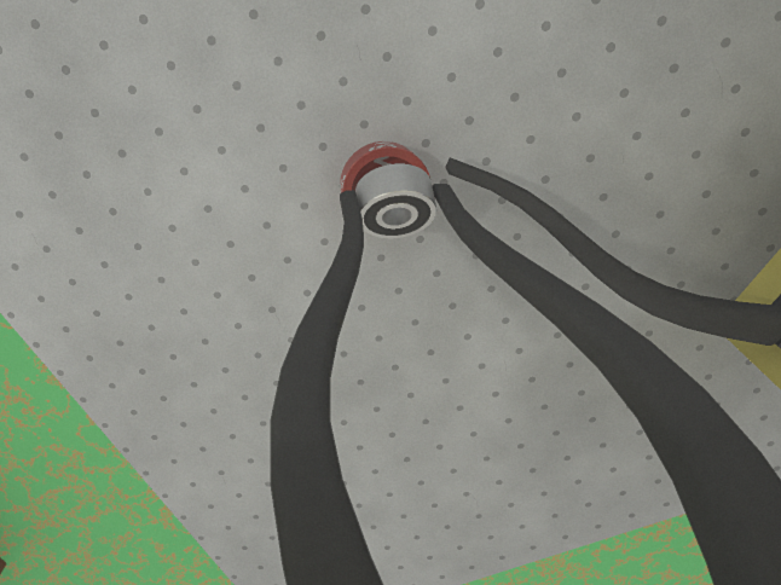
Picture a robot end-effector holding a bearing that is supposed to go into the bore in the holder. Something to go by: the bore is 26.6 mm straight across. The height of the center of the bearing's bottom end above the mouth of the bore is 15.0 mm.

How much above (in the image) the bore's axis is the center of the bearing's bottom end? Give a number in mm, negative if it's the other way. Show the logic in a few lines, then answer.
Leading end at [392, 190], bore at [386, 191]
Gap along the axis ≈ 15.0 mm
Pushed straight in, it lands at [386, 179]
Its miss has a component of 12.0 px up in the image
Scale that way ≈ 2.62 px/mm
Offset = 12.0 / 2.62 = 4.6 mm
Final answer: 4.6
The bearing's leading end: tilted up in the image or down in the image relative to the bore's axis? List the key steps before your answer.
Leading end at [392, 190]
10 mm back along its center line: [396, 213]
If it were straight, that would be at [397, 197]
The difference has a component of 16.7 px down in the image
At about 2.95 px/mm, that's 16.7 / 2.95 = 5.7 mm
Its tail end leans asin(5.7 / 10) = 35° that way, so its leading end points up in the image
Final answer: Up
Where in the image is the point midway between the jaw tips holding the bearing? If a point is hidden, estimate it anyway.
[393, 191]
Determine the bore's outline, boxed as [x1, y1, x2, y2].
[351, 156, 422, 224]
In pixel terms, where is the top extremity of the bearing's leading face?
[399, 163]
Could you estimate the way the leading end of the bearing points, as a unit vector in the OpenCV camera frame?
[0.00, -0.82, 0.57]
